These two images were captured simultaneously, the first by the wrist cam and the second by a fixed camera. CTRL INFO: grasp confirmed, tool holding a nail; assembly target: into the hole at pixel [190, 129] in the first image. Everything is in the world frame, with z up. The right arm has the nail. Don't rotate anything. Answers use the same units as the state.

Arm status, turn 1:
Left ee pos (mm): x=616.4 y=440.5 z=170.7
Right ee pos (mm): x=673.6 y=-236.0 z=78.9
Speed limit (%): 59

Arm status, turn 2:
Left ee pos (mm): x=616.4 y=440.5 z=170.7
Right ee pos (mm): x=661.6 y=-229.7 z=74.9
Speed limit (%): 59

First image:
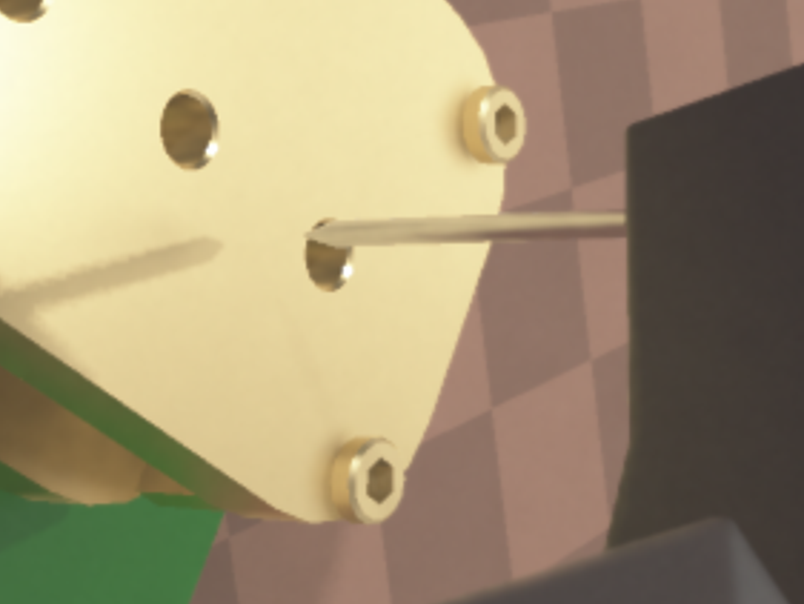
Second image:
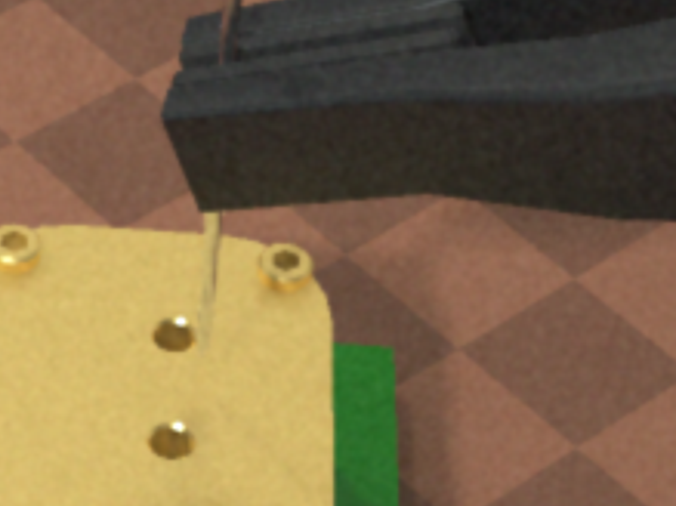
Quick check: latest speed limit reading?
59%
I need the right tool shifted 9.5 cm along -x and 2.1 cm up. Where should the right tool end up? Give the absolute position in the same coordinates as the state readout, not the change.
x=566.6 y=-229.7 z=95.9
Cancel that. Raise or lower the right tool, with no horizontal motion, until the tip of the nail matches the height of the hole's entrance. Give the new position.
x=661.6 y=-229.7 z=70.3
